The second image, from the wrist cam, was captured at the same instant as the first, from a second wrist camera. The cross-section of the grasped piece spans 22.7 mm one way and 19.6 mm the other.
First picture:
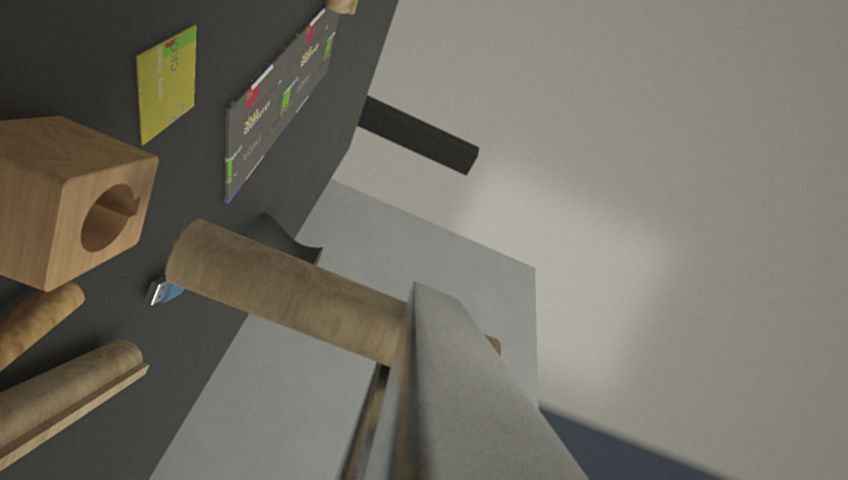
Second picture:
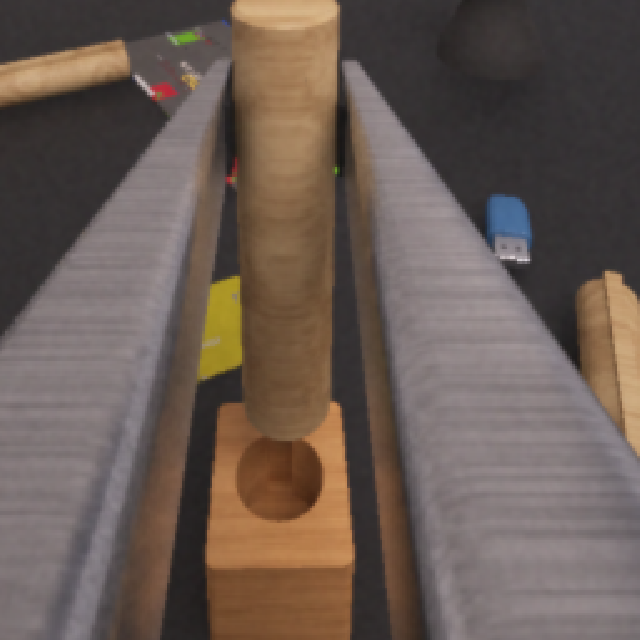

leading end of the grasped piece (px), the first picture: (183, 249)
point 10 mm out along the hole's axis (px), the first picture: (145, 232)
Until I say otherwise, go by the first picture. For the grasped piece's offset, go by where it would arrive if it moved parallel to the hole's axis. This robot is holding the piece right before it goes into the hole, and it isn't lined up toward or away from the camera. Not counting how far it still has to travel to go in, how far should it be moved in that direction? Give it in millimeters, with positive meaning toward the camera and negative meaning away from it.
+3 mm
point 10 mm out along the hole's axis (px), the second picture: (279, 443)
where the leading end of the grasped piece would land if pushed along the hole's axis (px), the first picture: (112, 221)
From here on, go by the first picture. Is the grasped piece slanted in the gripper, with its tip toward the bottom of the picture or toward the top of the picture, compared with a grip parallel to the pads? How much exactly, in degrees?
0°
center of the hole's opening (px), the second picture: (280, 474)
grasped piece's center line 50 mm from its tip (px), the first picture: (347, 314)
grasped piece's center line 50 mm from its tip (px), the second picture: (286, 217)
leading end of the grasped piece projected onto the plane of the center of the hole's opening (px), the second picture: (287, 466)
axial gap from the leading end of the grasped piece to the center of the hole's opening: 20 mm
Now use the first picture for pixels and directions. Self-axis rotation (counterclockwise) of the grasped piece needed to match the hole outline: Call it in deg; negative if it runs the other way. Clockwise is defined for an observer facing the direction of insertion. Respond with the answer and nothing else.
1
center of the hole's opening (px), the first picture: (108, 218)
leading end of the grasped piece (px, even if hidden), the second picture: (287, 402)
